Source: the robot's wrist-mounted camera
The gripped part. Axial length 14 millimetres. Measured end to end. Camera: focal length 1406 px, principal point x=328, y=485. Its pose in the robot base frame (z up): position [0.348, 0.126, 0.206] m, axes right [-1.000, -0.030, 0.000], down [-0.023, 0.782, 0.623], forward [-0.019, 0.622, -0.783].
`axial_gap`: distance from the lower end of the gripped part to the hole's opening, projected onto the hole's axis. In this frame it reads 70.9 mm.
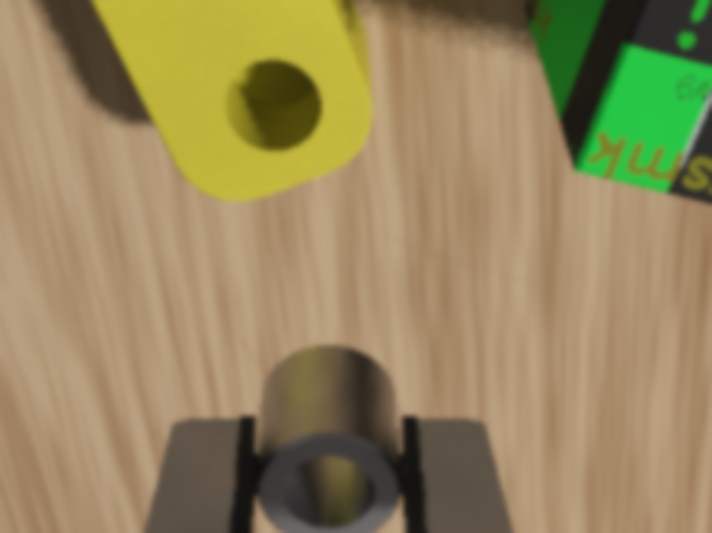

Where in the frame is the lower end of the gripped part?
x=328, y=401

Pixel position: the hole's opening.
x=273, y=106

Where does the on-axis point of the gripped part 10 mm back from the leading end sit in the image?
x=328, y=464

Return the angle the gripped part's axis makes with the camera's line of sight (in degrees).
35

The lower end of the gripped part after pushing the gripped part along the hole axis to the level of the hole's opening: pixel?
x=328, y=102

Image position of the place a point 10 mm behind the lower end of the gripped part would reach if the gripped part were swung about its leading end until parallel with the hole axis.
x=328, y=464

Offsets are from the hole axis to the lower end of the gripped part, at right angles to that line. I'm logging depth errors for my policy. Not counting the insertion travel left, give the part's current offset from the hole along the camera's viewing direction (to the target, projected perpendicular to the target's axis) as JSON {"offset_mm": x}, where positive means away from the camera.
{"offset_mm": -1.0}

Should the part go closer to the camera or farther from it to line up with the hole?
Farther

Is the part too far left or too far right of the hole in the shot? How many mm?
Right, 7.5 mm

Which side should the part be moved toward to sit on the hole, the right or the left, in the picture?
left

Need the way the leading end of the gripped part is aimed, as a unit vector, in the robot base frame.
[0.00, 0.00, -1.00]

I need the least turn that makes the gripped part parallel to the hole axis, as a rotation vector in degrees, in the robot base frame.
[0, 0, 0]

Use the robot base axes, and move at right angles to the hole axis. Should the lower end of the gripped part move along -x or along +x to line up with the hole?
+x
